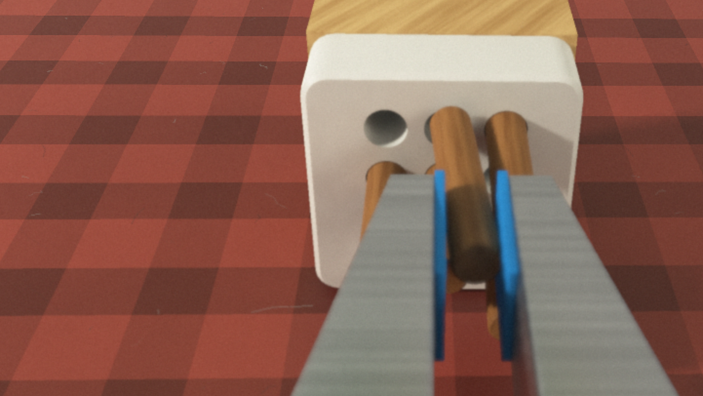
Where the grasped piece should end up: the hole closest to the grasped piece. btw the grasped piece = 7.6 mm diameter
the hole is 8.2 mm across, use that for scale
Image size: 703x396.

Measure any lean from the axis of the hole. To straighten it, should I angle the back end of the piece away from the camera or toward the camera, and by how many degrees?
Away from the camera, 3 degrees
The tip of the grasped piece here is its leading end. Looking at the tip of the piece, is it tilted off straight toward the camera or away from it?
Away
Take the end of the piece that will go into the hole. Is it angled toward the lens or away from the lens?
Away from the lens
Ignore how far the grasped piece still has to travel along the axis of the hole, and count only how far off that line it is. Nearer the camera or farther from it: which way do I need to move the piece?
Farther from it.
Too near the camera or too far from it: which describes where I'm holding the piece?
Too near the camera.
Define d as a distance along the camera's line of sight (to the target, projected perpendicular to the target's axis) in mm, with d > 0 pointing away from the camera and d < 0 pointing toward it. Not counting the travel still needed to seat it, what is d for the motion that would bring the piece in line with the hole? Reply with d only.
2
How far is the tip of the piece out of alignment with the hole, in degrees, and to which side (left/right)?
4 degrees, left
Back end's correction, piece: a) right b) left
b
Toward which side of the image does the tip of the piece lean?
Left
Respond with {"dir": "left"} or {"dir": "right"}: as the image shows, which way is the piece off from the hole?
{"dir": "right"}
